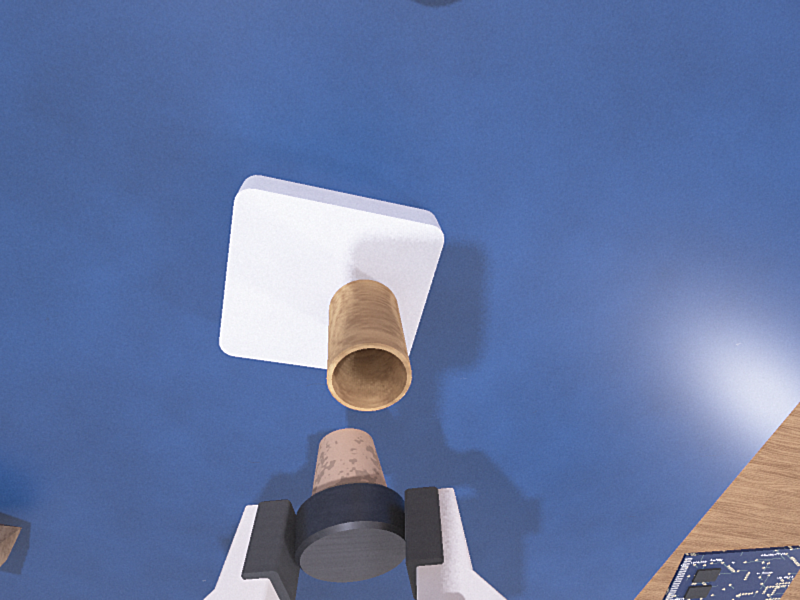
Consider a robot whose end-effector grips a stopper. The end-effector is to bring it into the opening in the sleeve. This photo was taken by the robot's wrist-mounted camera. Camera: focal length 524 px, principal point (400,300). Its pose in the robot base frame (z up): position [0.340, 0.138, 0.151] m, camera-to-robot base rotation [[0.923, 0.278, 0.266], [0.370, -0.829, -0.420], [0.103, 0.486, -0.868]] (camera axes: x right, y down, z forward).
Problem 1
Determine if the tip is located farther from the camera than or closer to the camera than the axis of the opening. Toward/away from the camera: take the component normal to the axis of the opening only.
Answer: Farther

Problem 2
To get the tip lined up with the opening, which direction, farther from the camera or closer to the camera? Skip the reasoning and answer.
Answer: Closer

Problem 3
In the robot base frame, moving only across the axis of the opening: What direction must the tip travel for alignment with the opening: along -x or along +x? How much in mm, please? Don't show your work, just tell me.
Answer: -x, 1 mm

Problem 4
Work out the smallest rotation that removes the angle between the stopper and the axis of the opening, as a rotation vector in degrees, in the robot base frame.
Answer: [-7, -5, 0]

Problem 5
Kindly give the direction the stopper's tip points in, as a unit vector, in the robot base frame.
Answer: [-0.09, 0.13, -0.99]

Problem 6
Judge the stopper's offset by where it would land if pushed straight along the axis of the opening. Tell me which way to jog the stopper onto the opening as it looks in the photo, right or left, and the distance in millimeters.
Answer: Right, 7 millimeters

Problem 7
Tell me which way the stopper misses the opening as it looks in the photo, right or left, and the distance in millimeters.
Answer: Left, 7 millimeters

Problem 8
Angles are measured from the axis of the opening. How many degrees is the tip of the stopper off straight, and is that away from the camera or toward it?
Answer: 9°, toward the camera

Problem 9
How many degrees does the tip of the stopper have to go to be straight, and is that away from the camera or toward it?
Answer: 9°, away from the camera

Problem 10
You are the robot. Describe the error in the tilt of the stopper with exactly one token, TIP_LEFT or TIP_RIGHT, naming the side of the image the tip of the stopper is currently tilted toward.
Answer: TIP_LEFT

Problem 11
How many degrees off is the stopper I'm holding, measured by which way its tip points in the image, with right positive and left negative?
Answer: -2°

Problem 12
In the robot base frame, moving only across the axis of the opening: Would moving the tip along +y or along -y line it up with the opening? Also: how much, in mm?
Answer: +y, 20 mm

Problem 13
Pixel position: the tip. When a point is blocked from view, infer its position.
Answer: (346,445)

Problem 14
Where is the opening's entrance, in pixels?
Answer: (369,379)

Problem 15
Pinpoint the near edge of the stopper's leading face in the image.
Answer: (345,428)

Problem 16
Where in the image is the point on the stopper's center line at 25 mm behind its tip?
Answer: (353,539)

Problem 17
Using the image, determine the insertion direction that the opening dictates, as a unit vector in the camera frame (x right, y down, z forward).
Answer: [-0.10, -0.49, 0.87]

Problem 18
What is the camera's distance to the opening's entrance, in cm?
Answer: 13.1 cm

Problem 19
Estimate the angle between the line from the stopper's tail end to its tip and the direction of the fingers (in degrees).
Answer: 9°

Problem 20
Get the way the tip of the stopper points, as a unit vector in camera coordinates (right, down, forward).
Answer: [-0.14, -0.61, 0.78]

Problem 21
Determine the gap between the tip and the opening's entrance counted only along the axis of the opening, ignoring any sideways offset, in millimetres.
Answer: 3 mm

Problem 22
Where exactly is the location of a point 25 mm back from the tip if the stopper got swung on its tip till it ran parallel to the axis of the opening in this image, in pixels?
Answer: (348,529)

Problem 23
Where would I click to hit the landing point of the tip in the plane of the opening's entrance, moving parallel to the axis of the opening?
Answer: (346,438)

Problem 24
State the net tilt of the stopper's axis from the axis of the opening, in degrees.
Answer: 9°
